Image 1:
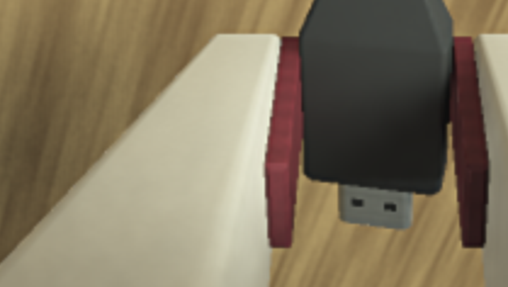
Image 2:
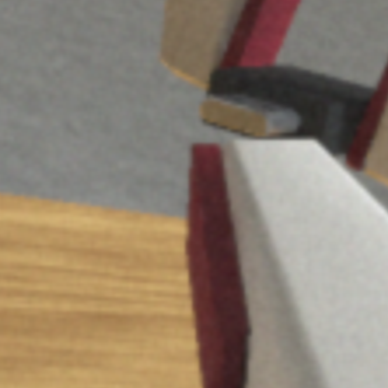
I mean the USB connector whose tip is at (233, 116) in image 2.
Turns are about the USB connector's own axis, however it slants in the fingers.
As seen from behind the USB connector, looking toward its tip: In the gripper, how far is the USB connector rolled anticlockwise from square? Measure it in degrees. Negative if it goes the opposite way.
-10
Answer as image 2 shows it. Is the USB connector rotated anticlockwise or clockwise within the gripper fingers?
Anticlockwise
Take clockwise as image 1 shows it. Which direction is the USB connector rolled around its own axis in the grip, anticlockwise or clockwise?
Clockwise
